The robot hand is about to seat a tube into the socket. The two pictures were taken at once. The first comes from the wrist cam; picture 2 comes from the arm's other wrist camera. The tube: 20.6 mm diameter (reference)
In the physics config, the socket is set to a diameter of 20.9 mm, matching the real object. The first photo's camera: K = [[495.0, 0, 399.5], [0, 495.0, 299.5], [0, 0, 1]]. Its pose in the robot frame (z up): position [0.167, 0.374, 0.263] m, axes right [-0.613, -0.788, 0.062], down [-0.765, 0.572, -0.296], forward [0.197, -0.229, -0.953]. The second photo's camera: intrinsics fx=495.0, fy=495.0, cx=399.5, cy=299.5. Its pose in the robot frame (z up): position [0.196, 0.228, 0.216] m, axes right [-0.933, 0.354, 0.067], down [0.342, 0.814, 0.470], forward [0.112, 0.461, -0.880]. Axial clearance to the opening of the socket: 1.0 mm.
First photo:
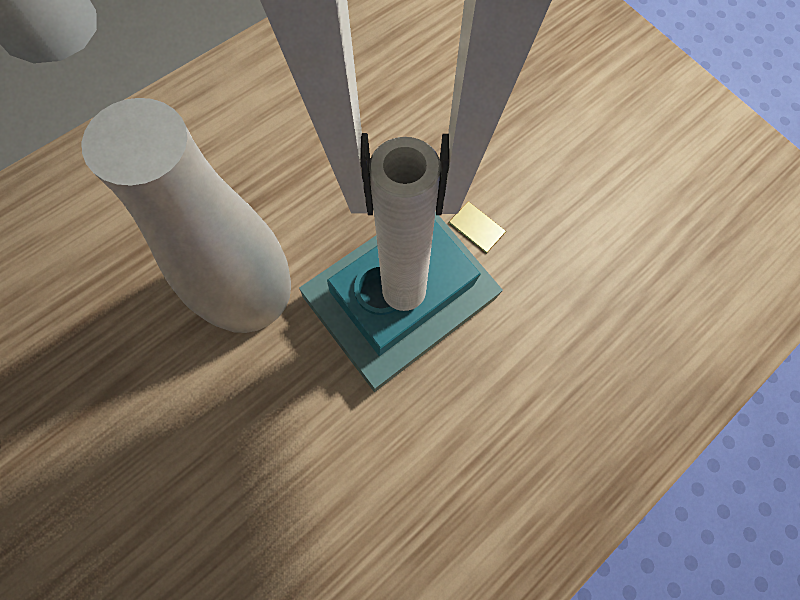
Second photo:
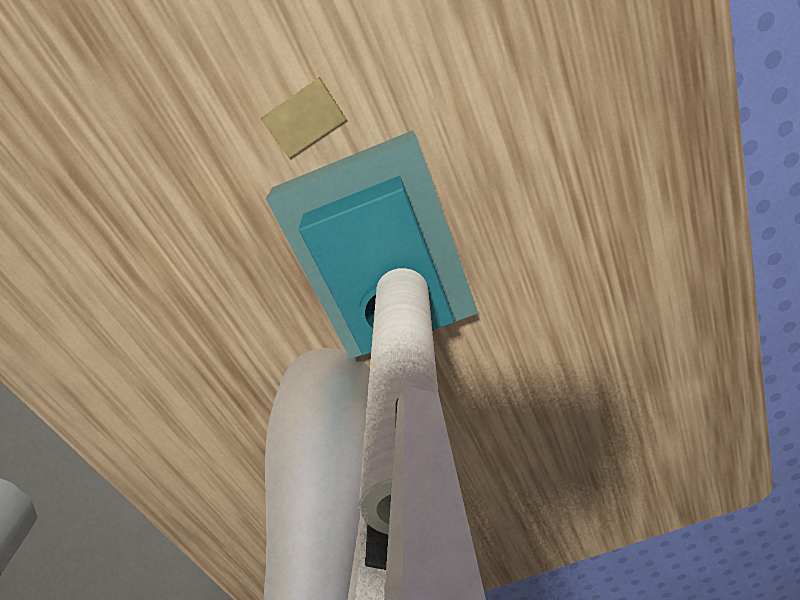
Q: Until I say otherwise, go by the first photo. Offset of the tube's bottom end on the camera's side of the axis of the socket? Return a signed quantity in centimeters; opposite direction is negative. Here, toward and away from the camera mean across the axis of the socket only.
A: 0.00

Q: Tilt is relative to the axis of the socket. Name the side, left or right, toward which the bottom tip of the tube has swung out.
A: right

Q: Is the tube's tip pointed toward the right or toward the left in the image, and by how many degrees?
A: Toward the right, 4.3°

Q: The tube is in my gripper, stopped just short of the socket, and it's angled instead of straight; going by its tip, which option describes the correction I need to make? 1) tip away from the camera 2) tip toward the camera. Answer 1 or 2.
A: 1

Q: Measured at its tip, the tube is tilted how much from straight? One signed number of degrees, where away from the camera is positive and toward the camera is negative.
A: -2.2°

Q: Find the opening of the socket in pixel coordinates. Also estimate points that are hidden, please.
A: [380, 287]

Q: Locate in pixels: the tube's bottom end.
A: [404, 290]

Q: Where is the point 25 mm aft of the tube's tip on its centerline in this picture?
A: [404, 268]

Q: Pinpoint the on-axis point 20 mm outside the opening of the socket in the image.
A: [382, 272]

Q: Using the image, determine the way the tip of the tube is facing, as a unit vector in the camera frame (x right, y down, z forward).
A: [0.01, 0.34, 0.94]

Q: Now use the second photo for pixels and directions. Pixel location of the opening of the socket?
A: [390, 312]

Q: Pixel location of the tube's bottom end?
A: [402, 291]

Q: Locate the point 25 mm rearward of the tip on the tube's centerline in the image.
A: [402, 326]

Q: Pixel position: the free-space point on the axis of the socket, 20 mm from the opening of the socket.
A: [393, 339]

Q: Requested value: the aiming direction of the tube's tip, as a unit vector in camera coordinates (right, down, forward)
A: [0.00, -0.52, 0.86]

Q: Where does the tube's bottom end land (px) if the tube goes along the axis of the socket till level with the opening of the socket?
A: [402, 290]

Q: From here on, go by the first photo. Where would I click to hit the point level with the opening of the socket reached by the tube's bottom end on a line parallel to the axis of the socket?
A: [404, 290]

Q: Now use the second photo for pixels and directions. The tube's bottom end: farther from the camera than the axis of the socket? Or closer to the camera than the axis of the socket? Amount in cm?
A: 0.95 cm closer

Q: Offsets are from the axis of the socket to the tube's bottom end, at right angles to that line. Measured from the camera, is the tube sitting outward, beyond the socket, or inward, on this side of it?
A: Inward
